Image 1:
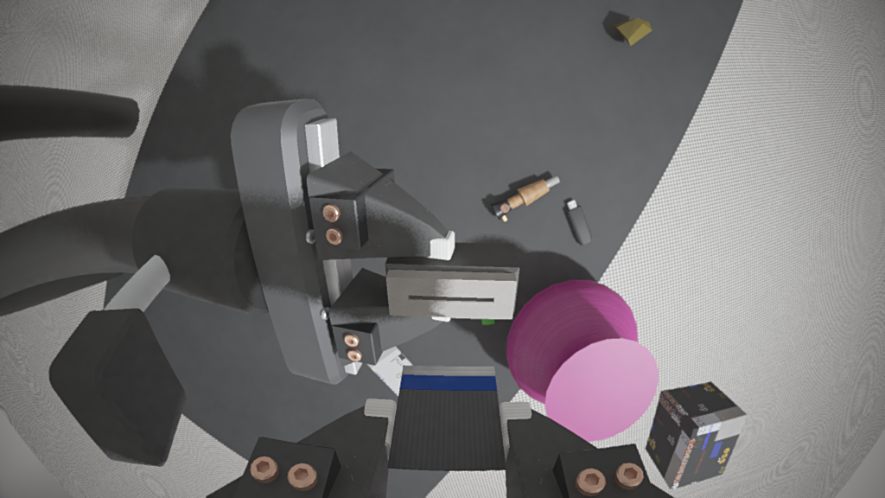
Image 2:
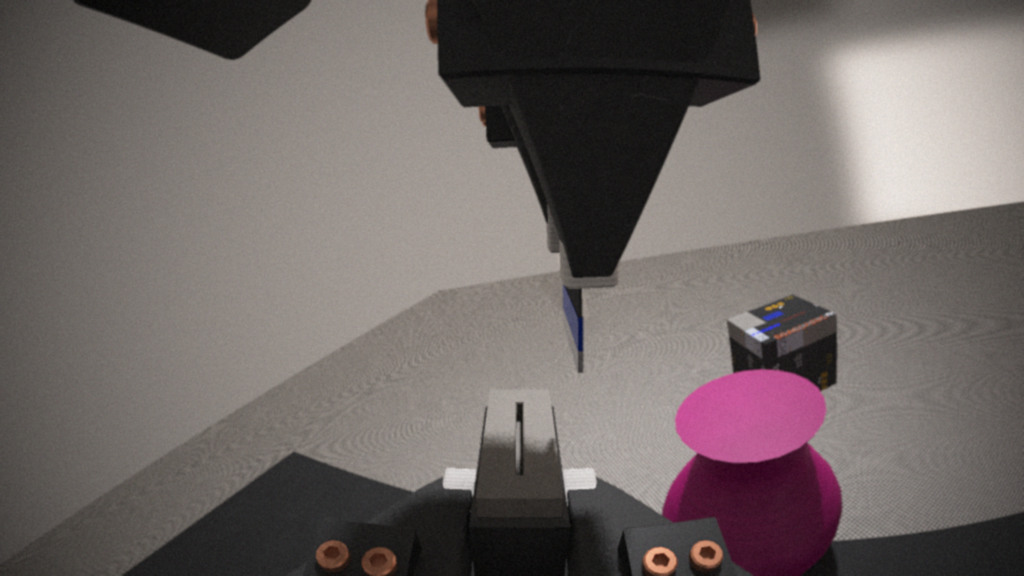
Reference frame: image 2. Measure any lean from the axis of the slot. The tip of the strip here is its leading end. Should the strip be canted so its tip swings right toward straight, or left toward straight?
Left
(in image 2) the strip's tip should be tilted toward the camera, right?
no
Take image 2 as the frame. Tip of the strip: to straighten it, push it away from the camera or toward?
Away
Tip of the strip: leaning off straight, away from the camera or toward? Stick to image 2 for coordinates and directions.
Toward
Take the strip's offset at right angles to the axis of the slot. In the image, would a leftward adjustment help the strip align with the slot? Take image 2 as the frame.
Yes
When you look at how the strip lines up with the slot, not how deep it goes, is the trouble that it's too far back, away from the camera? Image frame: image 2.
Yes
